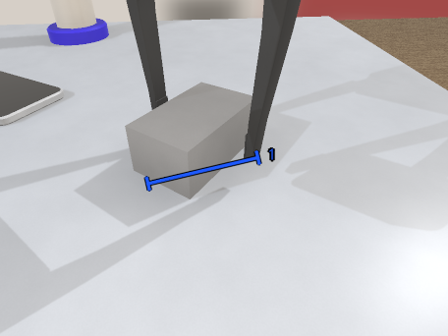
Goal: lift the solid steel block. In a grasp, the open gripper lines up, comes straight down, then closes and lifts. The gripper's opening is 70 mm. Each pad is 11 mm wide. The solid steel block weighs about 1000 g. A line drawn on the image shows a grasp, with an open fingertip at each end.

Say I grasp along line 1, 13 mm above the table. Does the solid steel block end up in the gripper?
No.
